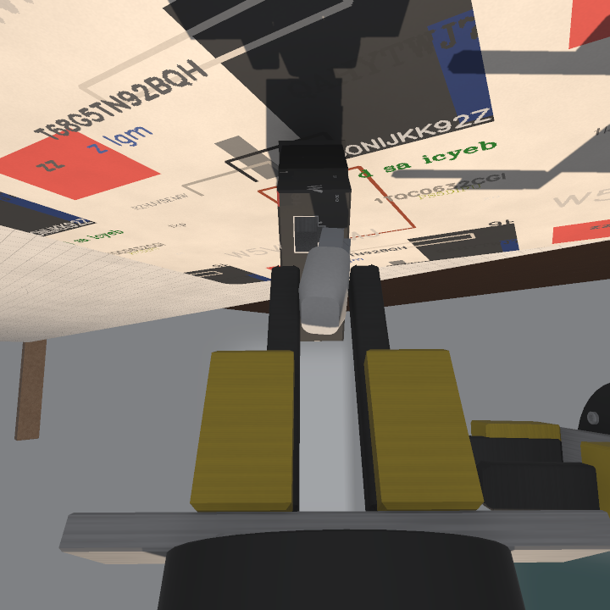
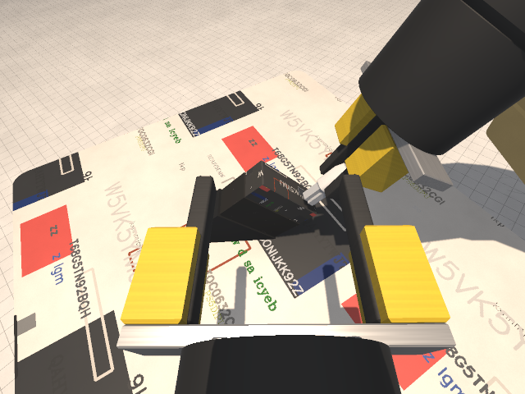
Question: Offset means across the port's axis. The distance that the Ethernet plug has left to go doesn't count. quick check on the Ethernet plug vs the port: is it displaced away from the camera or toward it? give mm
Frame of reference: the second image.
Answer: toward the camera, 6.4 mm
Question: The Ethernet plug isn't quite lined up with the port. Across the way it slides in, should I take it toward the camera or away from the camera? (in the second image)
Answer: away
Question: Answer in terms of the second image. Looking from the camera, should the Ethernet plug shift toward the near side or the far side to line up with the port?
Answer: Far side
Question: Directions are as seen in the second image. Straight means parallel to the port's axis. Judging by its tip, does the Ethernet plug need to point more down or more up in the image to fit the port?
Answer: up
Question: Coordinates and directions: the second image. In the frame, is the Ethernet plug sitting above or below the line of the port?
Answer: Below
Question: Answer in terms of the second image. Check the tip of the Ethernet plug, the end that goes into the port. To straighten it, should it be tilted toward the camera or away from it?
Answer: Away from it
